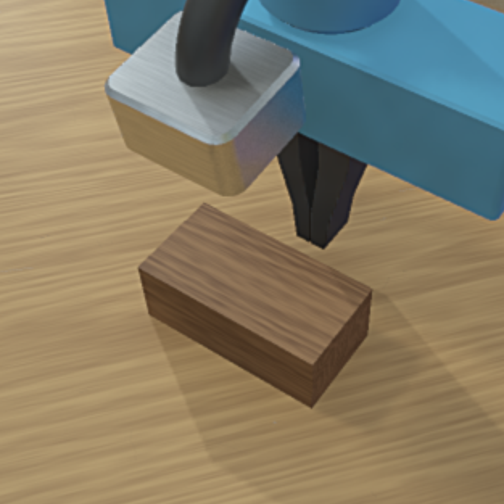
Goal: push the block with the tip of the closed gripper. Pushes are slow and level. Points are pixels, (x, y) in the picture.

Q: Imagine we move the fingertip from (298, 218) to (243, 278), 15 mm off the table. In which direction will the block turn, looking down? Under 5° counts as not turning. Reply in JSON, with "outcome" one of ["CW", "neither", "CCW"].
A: {"outcome": "CCW"}
